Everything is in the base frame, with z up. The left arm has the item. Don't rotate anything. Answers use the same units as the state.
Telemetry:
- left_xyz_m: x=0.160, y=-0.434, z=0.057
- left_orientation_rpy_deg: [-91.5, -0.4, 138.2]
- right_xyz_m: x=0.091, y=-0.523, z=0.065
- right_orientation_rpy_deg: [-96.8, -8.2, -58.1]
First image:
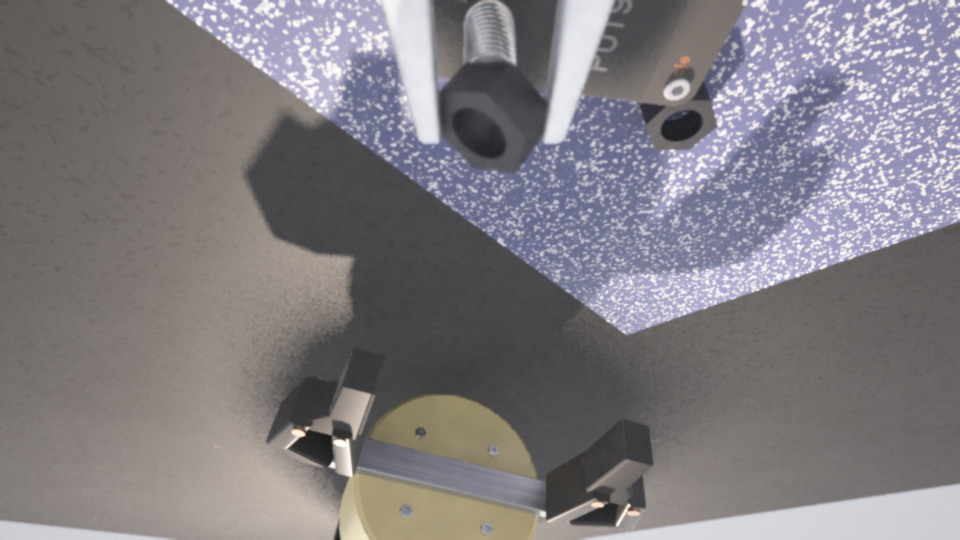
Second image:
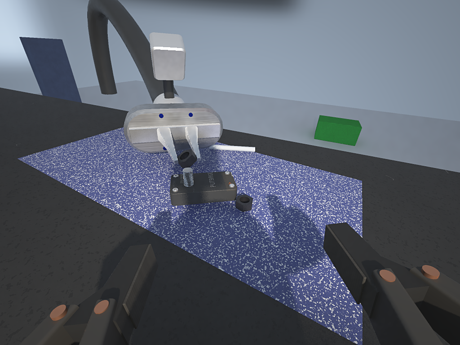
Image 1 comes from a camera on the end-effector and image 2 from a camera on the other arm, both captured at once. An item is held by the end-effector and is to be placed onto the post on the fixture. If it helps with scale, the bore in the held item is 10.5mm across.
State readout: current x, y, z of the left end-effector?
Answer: x=0.160, y=-0.434, z=0.057

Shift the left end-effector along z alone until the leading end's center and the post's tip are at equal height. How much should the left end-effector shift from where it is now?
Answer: x=0.000, y=0.000, z=-0.008
